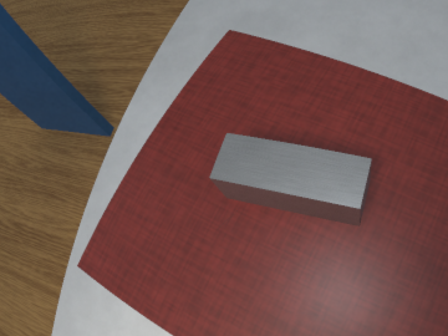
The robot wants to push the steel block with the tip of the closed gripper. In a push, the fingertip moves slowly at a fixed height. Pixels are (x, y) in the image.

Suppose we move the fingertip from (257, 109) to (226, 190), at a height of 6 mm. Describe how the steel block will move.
It slides, and turns counterclockwise by about 45° (seen from above).
